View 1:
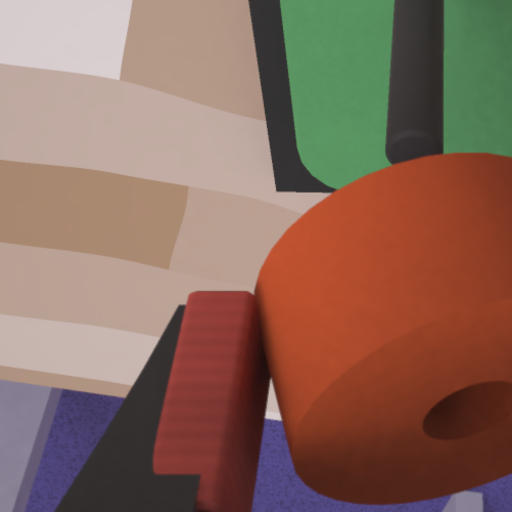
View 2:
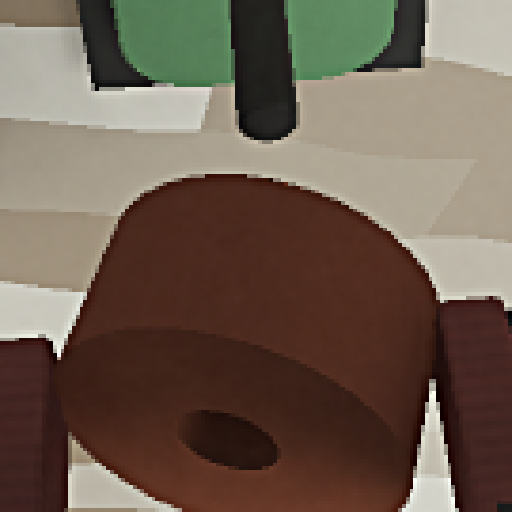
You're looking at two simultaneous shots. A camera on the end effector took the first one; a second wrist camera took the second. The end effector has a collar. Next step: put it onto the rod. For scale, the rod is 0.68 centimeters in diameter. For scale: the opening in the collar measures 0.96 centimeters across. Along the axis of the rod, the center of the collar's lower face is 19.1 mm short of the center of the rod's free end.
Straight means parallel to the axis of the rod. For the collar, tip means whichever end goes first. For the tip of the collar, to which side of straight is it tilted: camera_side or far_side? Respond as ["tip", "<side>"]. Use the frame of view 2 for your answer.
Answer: ["tip", "far_side"]
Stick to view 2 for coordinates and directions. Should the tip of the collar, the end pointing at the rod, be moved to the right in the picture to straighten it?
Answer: No
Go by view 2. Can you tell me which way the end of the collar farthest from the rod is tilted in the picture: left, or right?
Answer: Left
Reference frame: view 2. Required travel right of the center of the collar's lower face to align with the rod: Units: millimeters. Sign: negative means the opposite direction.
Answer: 0.8
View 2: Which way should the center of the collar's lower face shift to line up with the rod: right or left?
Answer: Right
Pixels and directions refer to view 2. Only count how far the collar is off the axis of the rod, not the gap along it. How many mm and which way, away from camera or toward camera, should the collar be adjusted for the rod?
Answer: 1.8 mm toward the camera.
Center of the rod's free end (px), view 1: (414, 154)
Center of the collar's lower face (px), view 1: (417, 270)
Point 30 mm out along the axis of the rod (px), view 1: (407, 371)
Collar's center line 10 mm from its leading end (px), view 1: (448, 350)
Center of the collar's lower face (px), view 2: (273, 286)
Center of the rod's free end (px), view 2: (268, 125)
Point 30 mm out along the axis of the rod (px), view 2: (290, 377)
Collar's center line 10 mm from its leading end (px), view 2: (247, 374)
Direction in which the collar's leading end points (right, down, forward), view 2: [0.25, -0.63, 0.73]
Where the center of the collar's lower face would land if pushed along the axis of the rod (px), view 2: (261, 136)
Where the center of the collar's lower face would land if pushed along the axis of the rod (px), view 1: (421, 143)
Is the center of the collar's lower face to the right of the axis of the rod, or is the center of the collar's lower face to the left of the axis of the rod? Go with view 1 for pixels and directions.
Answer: Right
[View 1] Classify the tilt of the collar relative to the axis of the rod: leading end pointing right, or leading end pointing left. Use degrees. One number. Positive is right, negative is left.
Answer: -18.4
